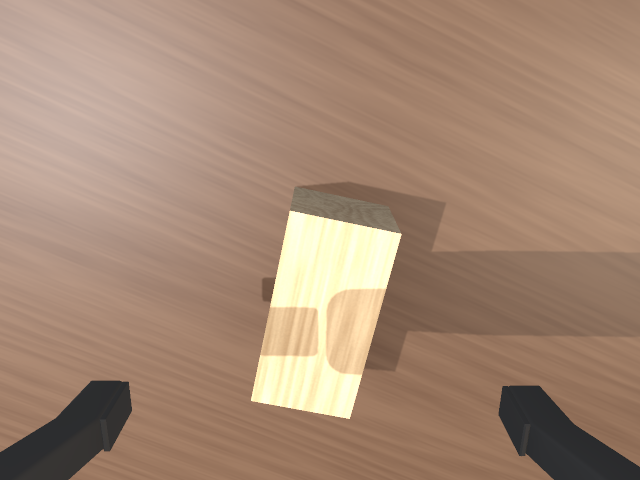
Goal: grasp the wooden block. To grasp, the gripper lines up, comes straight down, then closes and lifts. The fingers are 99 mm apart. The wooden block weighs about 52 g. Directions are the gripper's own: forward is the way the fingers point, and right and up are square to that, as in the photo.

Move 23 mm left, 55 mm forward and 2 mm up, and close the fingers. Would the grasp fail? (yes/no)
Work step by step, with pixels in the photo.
Open fingertips: (120, 299) and (390, 302)
Their height above the table: 16 mm
Way in: clear.
The fingers overlap it by 18 mm from their tips.
Width at the pads: 36 mm
Once gripped, the pads press on it head-on.
Weight: about 52 g
Center of mass: (321, 300), 1 mm horizontally from the middle of where it's gripped
The pads can hold that.
Answer: no
